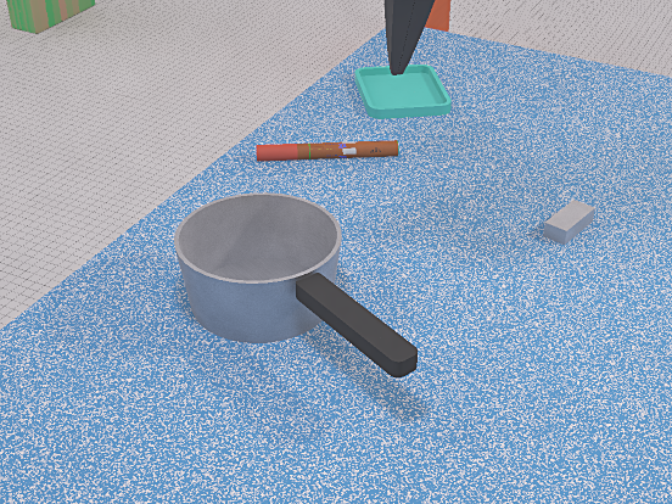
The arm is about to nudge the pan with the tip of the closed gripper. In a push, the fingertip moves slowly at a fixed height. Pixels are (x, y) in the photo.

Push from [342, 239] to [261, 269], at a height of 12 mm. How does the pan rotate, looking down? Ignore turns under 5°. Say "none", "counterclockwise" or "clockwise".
counterclockwise
